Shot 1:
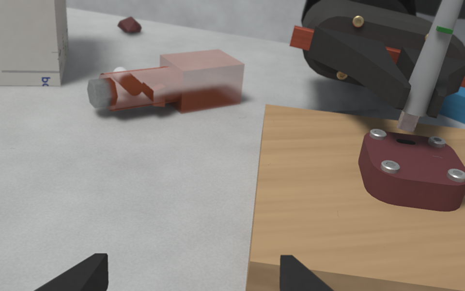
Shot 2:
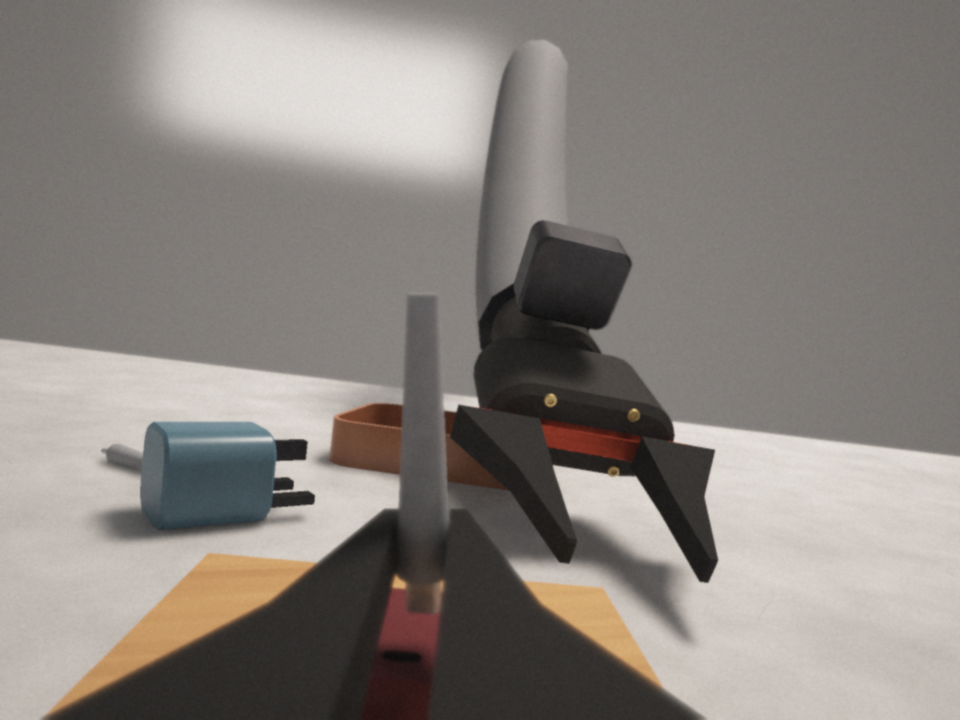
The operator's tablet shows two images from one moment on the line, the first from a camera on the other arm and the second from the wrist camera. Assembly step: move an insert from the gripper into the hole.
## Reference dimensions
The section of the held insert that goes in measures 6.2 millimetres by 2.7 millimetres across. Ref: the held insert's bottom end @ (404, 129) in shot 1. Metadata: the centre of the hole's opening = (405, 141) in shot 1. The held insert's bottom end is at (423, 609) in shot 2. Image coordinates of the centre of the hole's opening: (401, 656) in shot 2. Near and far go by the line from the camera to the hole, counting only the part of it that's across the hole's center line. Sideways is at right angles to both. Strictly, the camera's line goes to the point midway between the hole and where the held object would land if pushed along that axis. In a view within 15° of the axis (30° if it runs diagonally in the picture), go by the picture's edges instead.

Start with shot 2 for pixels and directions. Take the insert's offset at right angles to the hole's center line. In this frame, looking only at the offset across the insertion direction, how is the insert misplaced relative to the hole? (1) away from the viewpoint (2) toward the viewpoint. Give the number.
1
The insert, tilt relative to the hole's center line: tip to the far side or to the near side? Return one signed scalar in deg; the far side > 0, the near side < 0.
5
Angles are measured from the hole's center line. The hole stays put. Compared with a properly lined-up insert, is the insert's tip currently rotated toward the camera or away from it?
The tip is rotated 5° away from the camera.
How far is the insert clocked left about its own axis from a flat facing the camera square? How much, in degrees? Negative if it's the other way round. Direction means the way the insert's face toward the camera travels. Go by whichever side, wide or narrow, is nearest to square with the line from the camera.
9
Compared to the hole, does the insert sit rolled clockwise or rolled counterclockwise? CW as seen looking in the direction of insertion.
clockwise
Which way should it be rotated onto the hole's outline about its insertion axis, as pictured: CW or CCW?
CCW
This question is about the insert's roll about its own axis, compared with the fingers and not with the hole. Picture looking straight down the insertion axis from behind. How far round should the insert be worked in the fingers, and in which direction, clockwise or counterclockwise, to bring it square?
5° counterclockwise
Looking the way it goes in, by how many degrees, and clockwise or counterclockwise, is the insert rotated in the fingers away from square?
It's rotated 5° clockwise away from square.
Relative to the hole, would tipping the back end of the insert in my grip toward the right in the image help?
Yes
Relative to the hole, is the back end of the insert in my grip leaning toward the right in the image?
No
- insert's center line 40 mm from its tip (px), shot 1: (447, 15)
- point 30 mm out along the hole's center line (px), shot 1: (428, 63)
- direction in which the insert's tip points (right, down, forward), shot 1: [-0.21, 0.90, 0.38]
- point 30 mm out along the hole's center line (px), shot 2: (420, 481)
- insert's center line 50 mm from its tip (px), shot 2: (423, 323)
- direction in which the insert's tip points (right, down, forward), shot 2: [-0.01, 0.99, 0.14]
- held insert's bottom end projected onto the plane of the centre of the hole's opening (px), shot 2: (419, 646)
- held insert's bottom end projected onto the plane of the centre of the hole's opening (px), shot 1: (400, 145)
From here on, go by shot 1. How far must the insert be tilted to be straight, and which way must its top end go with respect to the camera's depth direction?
7 degrees, top end toward the camera
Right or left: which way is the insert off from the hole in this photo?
It's off to the left.
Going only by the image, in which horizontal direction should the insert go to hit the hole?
Rightward
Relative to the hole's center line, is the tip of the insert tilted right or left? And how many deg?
left, 4 degrees
